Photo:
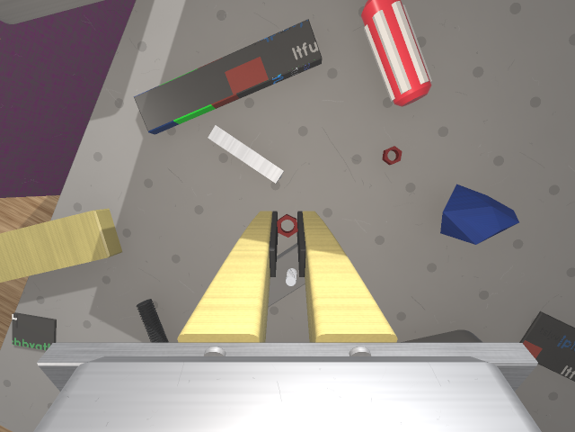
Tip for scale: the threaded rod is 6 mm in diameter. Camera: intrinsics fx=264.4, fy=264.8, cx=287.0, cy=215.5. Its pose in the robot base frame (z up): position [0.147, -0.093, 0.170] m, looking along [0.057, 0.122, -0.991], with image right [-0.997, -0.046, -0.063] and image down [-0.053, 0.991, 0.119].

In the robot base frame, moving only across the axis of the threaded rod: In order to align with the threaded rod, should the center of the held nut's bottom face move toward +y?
yes
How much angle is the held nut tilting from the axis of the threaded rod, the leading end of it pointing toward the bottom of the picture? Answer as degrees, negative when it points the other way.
-0.2
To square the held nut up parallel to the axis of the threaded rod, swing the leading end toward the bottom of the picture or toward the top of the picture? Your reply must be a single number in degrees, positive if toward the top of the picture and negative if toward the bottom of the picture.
-0.2
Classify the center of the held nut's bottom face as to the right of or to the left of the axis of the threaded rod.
left
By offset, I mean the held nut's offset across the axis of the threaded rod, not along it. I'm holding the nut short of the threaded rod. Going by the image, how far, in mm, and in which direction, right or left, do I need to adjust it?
1.1 mm, right
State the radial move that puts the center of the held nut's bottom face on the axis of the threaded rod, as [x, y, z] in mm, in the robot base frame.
[-2.6, 33.7, 0.0]
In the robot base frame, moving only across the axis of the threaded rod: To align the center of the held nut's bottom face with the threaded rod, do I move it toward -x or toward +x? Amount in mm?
2.6 mm -x
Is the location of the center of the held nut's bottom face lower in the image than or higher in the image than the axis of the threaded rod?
higher
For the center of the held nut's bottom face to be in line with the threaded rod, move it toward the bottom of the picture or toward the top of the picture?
down
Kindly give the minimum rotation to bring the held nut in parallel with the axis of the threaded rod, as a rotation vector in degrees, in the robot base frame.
[0, 3, 0]
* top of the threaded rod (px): (290, 281)
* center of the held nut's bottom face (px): (287, 224)
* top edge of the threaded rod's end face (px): (290, 276)
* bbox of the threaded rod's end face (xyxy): [285, 276, 295, 286]
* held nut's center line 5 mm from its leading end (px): (287, 226)
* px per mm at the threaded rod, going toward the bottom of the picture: 1.7
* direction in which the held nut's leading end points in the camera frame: [0.01, -0.12, 0.99]
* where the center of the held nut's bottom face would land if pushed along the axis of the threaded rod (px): (288, 221)
